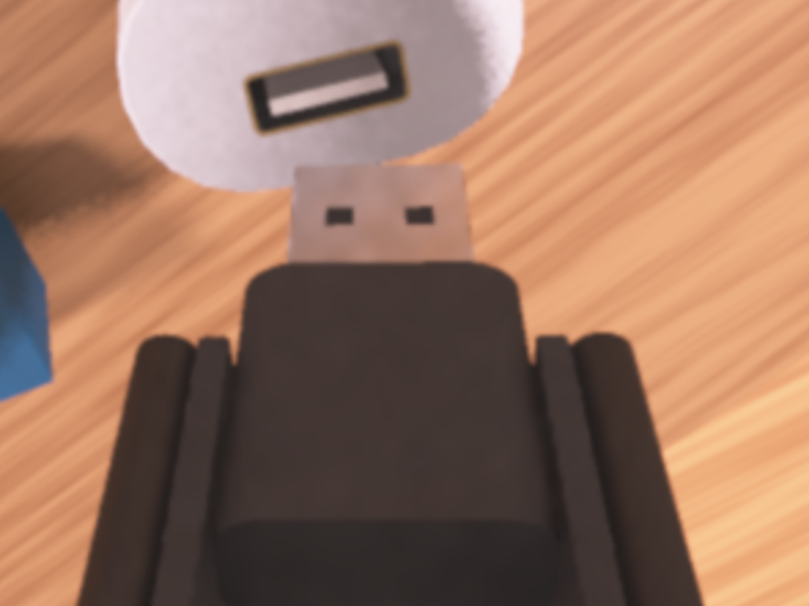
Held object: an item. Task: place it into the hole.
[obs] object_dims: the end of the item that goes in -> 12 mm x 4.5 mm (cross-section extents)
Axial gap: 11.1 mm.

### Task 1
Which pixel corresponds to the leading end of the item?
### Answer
(379, 186)

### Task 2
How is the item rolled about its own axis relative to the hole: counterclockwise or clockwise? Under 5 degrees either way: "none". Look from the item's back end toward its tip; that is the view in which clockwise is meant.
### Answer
clockwise

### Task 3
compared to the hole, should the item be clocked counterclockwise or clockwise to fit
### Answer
counterclockwise

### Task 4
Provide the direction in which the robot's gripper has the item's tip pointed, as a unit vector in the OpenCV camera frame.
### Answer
[0.03, -0.55, 0.84]

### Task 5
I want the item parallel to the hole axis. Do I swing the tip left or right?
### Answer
left

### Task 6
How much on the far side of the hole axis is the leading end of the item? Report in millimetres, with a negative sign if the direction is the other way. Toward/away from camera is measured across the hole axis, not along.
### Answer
3.3

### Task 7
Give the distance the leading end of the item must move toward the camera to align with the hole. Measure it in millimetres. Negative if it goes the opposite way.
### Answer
3.3

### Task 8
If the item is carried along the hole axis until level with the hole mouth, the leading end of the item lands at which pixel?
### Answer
(351, 117)

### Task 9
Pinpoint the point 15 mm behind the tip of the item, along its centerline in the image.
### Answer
(381, 347)

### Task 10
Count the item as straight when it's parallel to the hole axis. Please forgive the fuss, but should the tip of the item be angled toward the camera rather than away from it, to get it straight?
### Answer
No

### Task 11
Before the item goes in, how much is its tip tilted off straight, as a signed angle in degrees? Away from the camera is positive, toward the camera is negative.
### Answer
-5°

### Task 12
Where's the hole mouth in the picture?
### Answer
(328, 88)
